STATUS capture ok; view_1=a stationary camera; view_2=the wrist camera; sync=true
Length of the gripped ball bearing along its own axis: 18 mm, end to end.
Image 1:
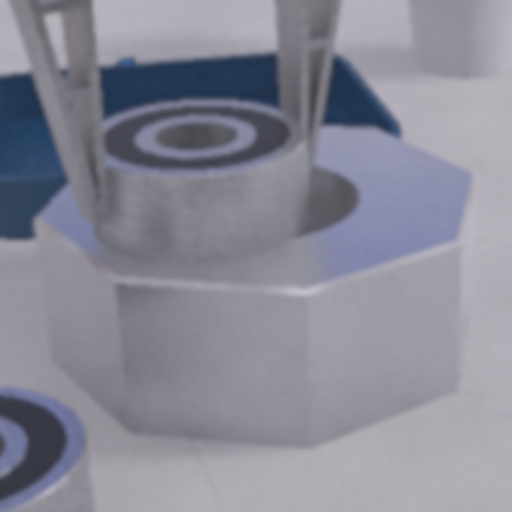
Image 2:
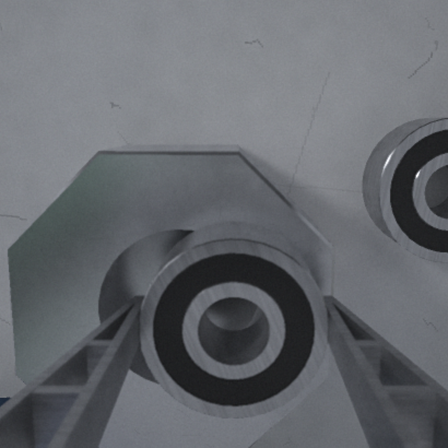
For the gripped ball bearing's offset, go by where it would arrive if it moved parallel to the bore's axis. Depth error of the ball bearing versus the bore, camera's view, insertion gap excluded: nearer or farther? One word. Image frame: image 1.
nearer
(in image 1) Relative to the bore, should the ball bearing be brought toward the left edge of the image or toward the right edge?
It should be brought toward the right edge.
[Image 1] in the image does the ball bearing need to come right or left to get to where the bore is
right
